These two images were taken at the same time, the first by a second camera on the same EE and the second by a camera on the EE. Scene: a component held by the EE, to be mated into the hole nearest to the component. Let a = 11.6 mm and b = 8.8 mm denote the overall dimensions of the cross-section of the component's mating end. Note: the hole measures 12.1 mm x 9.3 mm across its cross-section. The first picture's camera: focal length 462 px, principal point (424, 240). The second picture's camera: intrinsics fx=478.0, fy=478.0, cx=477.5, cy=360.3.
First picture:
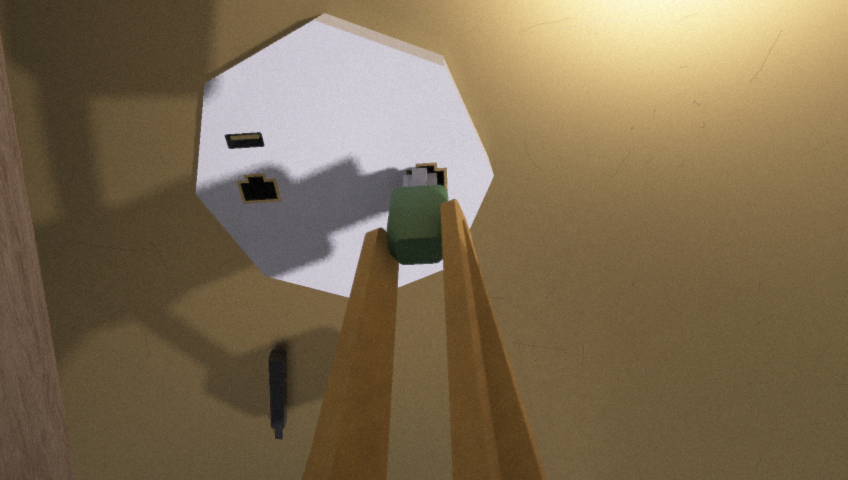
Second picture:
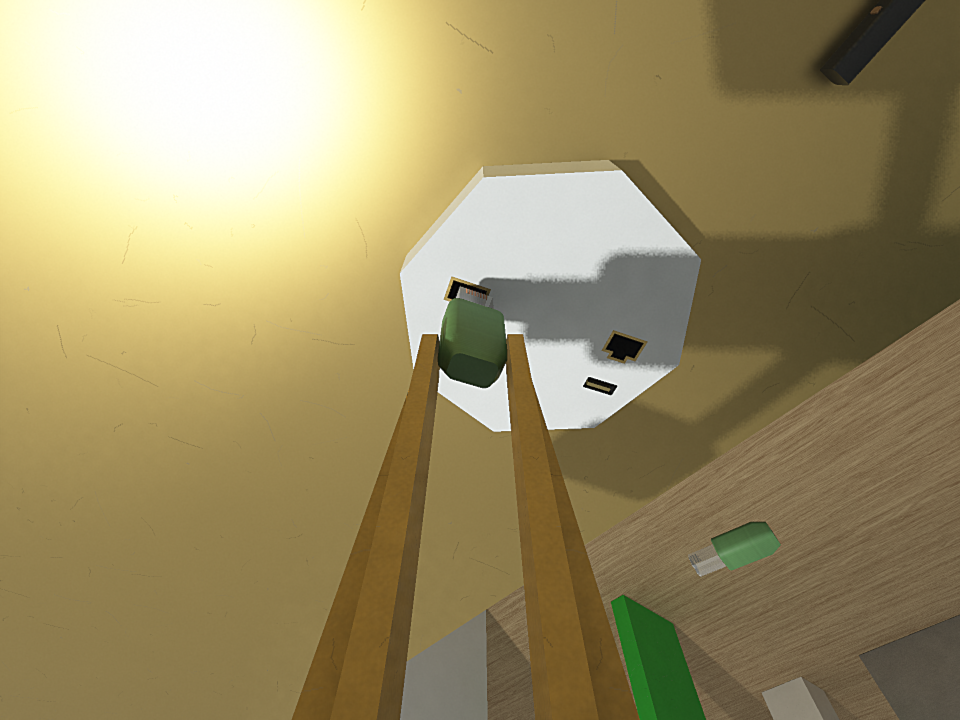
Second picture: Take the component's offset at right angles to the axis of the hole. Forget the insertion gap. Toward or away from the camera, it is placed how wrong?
Too far away from the camera

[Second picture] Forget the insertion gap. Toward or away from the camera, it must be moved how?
Toward the camera

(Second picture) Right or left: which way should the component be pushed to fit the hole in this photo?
It should be pushed to the left.

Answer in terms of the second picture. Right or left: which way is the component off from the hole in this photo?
It's off to the right.

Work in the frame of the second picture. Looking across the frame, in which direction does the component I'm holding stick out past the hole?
To the right.
